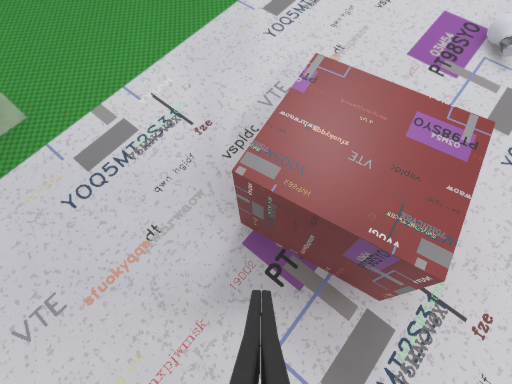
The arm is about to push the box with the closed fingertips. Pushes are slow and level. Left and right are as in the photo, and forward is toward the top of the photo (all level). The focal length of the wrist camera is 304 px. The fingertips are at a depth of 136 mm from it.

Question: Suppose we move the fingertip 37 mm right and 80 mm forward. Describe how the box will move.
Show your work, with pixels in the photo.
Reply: The push goes from [261, 309] to [326, 157].
In the photo, it goes mostly up.
The center of mass is at [348, 180]. Projected to the push's height, it's at [364, 151].
The push's line passes left of the center of mass.
Pushing up, left of the center of mass, turns it clockwise.
Answer: It slides, and turns clockwise by about 15° (seen from above).

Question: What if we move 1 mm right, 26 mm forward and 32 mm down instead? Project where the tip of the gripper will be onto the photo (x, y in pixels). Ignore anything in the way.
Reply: [261, 267]

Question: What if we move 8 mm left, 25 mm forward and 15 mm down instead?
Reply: [245, 261]

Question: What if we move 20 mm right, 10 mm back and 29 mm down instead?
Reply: [298, 335]

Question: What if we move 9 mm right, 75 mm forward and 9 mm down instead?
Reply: [274, 172]

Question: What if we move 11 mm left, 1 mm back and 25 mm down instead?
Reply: [240, 316]

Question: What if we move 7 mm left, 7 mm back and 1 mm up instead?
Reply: [244, 327]

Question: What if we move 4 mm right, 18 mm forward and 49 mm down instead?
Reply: [267, 284]
